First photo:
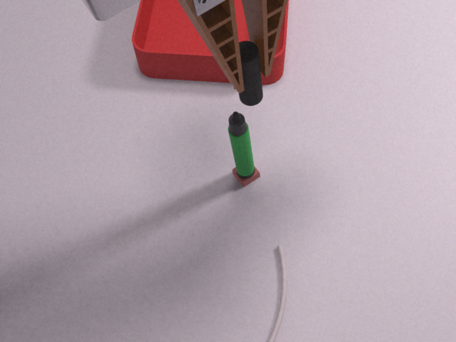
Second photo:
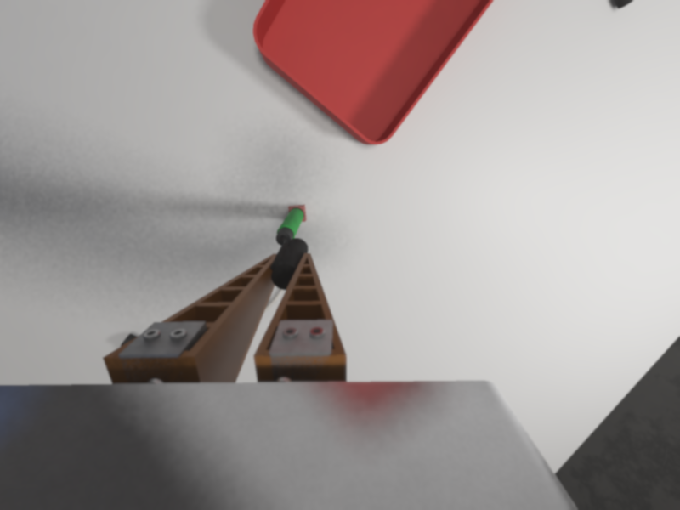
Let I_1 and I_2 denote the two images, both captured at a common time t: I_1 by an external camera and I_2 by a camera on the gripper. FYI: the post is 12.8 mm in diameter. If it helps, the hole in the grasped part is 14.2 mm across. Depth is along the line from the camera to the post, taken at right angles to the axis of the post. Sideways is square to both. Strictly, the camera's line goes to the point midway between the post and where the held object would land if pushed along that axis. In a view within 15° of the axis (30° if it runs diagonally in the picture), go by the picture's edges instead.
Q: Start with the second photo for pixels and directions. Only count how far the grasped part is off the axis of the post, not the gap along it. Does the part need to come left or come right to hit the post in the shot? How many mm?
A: Left, 12 mm
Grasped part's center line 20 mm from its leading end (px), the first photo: (248, 79)
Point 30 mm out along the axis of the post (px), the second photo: (273, 256)
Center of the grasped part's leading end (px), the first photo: (251, 96)
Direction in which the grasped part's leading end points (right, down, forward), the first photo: [0.11, 0.42, 0.90]
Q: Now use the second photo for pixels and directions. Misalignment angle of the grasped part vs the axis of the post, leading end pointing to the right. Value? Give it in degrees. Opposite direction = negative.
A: 0
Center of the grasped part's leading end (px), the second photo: (297, 248)
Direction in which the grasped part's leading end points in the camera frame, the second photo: [0.00, -0.36, 0.93]
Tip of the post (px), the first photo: (235, 113)
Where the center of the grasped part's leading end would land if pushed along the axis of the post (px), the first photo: (252, 105)
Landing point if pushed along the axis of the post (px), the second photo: (299, 243)
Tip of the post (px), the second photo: (281, 242)
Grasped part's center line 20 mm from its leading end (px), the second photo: (293, 258)
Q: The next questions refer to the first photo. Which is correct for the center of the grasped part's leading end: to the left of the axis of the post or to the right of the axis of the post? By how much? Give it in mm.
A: 12 mm right
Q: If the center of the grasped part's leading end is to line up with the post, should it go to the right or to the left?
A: Left
